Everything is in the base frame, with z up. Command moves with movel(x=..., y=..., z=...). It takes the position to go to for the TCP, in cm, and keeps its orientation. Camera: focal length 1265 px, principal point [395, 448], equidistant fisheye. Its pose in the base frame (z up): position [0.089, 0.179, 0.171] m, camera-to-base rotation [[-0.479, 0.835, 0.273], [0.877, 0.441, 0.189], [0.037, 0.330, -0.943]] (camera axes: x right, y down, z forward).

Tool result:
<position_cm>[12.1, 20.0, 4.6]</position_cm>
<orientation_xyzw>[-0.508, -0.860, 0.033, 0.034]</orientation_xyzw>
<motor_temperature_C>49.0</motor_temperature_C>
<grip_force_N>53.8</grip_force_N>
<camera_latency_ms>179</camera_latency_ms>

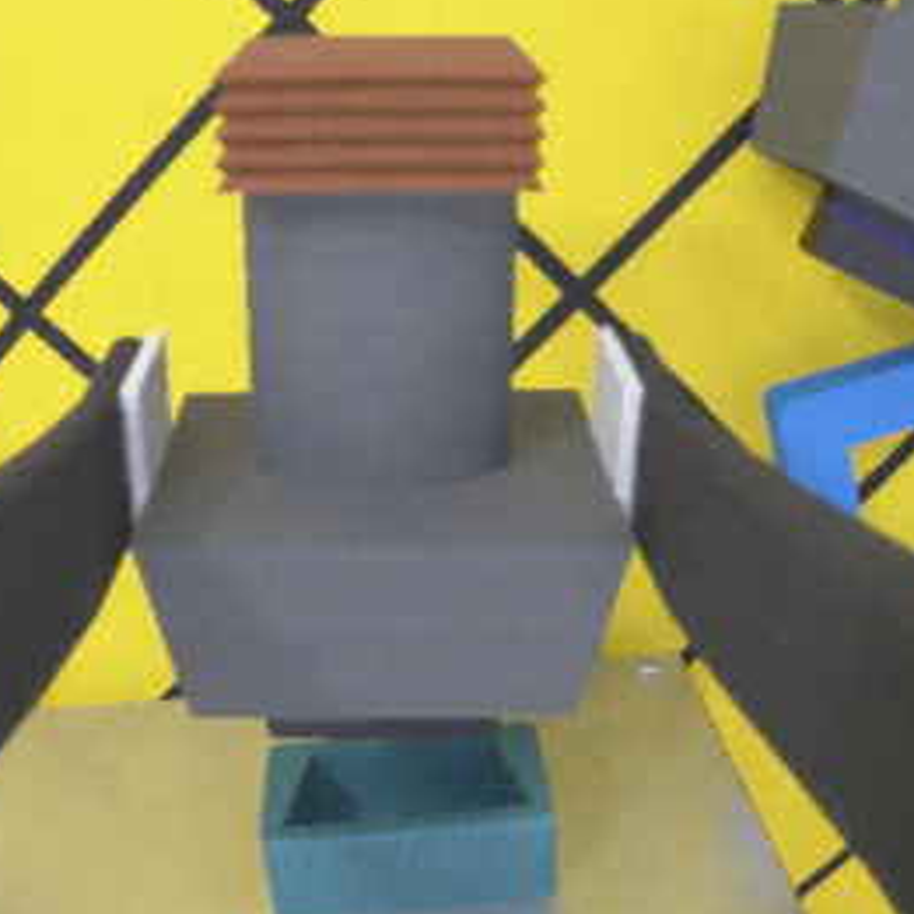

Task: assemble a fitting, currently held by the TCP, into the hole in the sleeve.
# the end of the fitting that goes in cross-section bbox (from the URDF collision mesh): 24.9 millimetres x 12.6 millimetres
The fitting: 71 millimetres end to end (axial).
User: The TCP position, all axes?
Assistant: [12.1, 20.0, 4.6]
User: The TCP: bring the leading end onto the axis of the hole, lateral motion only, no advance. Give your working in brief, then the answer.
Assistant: Now at [12.1, 20.0, 4.6]
Move by [-0.1, 0.1, -0.3]
x: 12.1 - 0.1 = 12.0
y: 20.0 + 0.1 = 20.1
z: 4.6 - 0.3 = 4.3
So: movel(x=12.0, y=20.1, z=4.3)
